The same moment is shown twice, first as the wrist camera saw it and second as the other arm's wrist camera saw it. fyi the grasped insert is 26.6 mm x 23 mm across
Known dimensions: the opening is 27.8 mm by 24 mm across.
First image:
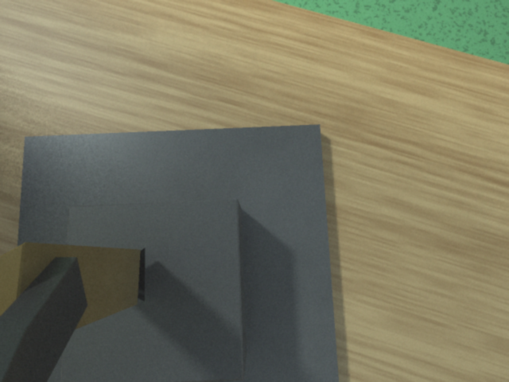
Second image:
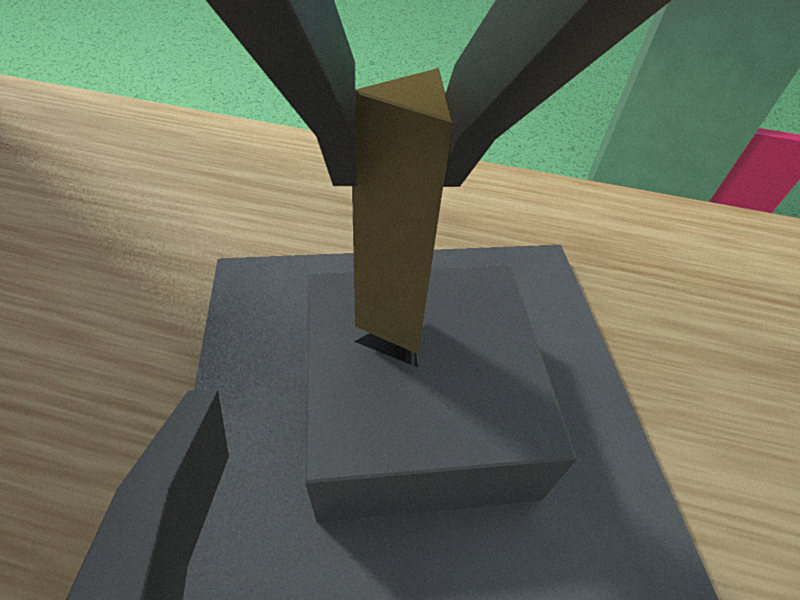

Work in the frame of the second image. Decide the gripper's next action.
Twist the grasped insert 2 degrees counterclockwise, as seen from its back end. Then slide it straight in.
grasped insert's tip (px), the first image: (123, 276)
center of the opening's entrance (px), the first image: (129, 275)
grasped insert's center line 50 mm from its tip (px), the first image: (74, 283)
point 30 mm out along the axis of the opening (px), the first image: (105, 279)
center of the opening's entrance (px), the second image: (393, 339)
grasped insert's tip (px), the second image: (395, 326)
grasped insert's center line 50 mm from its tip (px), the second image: (403, 227)
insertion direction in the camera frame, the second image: [-0.05, 0.63, 0.77]
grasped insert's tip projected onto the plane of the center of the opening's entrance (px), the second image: (394, 339)
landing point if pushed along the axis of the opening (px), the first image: (129, 275)
